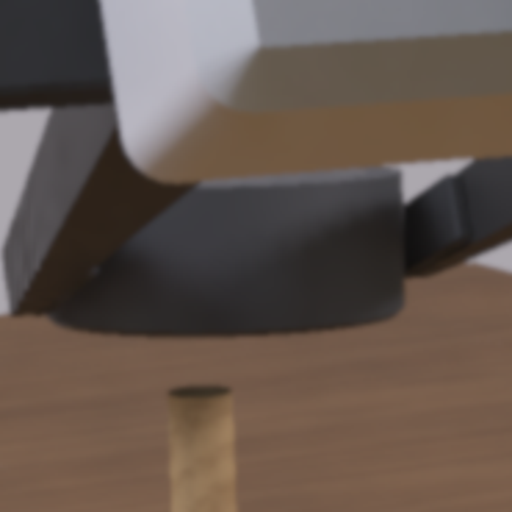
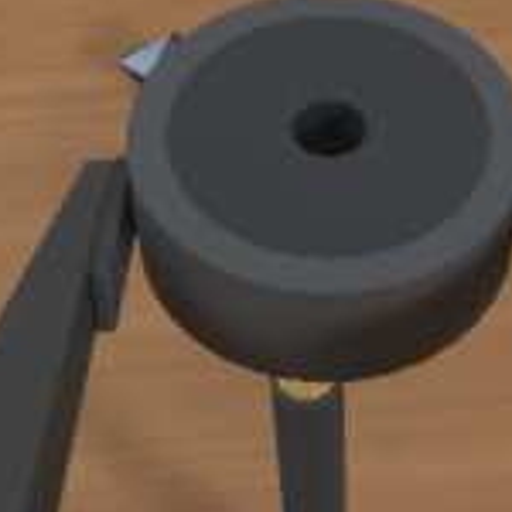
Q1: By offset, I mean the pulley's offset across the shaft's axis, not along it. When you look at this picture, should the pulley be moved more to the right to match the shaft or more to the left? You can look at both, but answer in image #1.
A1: left

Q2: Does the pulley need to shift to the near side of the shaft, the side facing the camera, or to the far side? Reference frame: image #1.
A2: near

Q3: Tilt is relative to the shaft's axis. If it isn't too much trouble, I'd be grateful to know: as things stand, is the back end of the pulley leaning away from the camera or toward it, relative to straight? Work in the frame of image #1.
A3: Away

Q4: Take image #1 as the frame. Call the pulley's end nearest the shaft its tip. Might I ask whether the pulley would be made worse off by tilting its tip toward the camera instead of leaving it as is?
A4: Yes

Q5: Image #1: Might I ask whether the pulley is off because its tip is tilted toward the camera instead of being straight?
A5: Yes
